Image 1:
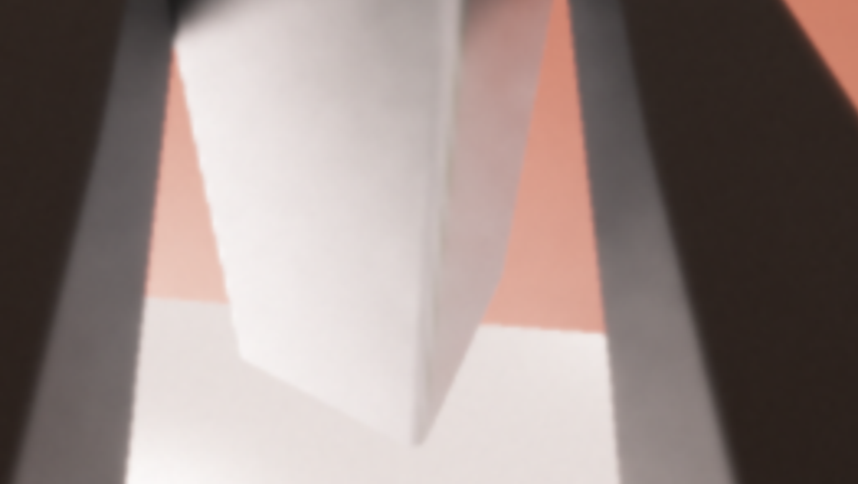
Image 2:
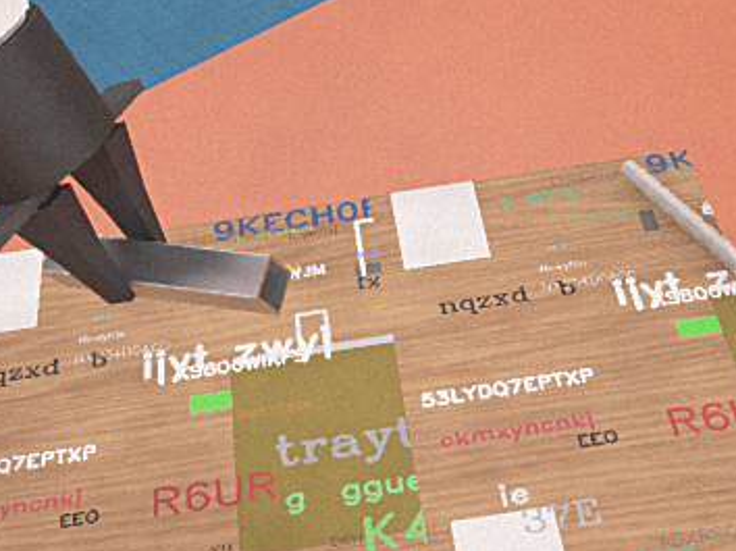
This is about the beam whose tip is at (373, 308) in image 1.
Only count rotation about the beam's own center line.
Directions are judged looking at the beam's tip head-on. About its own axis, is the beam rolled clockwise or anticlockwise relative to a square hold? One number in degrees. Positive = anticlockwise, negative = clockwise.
27
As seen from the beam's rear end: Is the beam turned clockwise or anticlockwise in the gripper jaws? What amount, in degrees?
Clockwise, 27°
